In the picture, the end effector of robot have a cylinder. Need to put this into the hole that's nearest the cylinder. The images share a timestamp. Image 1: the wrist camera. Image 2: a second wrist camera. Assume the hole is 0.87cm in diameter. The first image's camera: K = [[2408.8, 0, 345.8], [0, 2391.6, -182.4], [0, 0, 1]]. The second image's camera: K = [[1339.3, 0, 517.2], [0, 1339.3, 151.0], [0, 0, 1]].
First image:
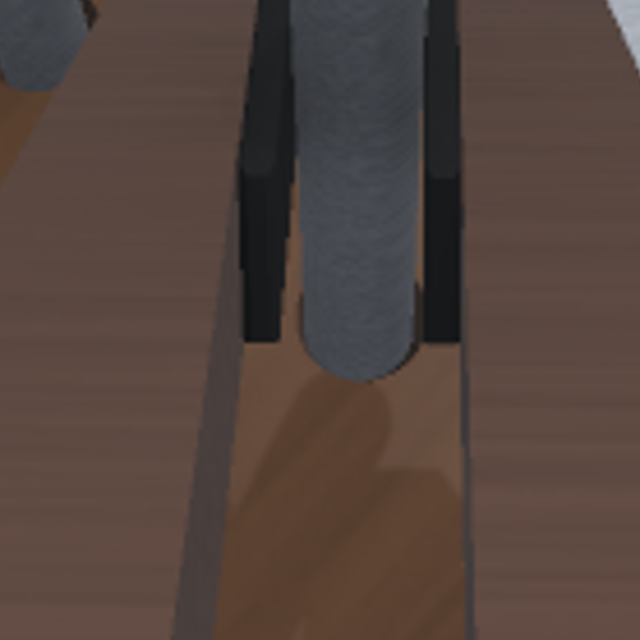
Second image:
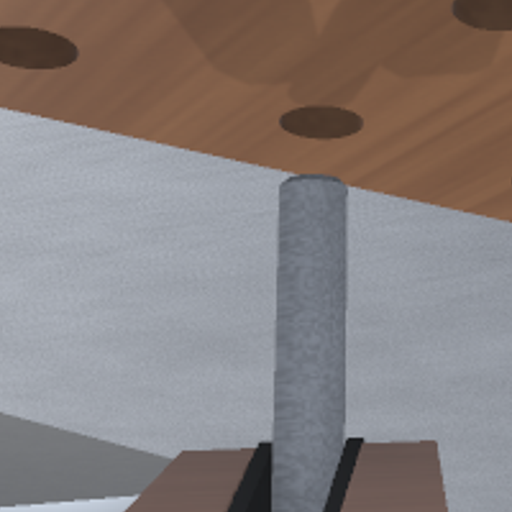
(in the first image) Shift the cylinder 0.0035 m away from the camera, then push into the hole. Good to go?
Not yet. Swing the cylinder's back end 7° towards the camera, pivoting on its tip. Then make that move, and guide it straight in.

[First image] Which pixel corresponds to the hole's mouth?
(362, 316)

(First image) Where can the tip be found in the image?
(358, 335)

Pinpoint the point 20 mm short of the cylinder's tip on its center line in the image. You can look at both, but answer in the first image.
(358, 187)

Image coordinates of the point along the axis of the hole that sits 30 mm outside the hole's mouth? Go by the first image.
(351, 152)

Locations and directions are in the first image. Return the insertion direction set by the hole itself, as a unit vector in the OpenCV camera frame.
[0.03, 0.48, 0.88]

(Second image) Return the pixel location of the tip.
(313, 180)

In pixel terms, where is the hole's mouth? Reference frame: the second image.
(321, 123)

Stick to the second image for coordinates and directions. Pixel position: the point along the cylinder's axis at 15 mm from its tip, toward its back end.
(310, 332)

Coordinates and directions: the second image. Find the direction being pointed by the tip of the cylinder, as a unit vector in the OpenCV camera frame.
[-0.02, -0.97, 0.26]

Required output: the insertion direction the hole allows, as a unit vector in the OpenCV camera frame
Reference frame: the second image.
[-0.03, -0.93, 0.37]

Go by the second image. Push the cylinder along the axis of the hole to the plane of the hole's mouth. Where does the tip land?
(315, 109)

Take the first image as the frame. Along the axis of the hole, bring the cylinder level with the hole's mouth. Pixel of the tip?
(361, 369)

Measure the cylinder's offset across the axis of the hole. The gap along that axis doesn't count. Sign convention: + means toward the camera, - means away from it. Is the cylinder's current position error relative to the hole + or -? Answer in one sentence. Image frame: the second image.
The error is +.
